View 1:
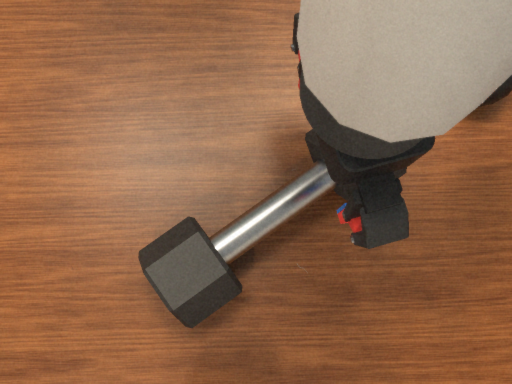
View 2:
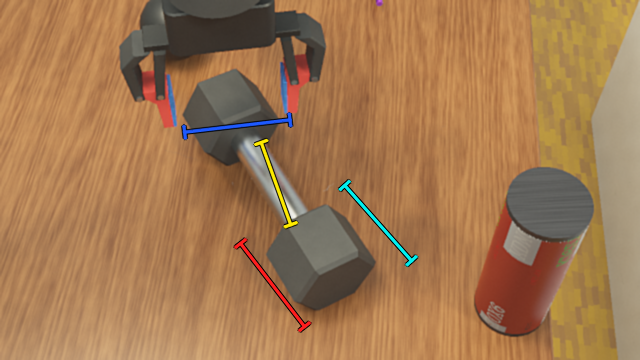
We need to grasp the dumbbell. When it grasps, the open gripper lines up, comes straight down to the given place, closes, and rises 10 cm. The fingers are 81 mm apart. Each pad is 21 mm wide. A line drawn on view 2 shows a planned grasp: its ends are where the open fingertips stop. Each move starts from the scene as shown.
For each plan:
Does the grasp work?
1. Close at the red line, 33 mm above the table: No
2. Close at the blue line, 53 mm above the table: No
